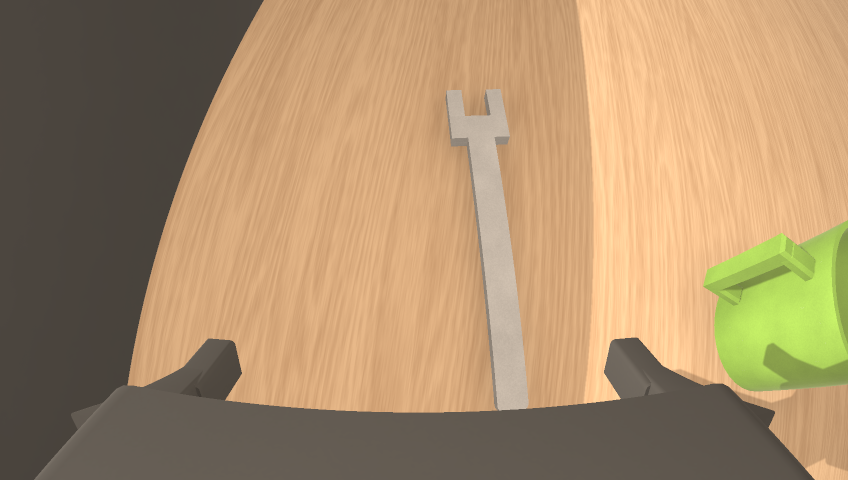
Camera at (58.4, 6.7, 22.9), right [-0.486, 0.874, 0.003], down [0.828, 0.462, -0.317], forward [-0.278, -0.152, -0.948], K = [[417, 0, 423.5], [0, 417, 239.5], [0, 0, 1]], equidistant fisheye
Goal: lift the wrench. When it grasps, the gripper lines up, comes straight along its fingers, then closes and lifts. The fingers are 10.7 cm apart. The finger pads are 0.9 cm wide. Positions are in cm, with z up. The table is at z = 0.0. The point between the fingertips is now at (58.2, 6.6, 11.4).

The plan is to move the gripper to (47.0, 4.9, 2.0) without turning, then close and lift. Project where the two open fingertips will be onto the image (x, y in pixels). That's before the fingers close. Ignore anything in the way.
(398, 175) and (580, 177)

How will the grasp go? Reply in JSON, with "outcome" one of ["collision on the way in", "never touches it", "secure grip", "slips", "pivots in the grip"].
{"outcome": "never touches it"}

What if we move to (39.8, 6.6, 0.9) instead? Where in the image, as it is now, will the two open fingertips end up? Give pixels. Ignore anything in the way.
(478, 110) and (626, 119)

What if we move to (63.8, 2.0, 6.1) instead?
(155, 408) and (387, 433)
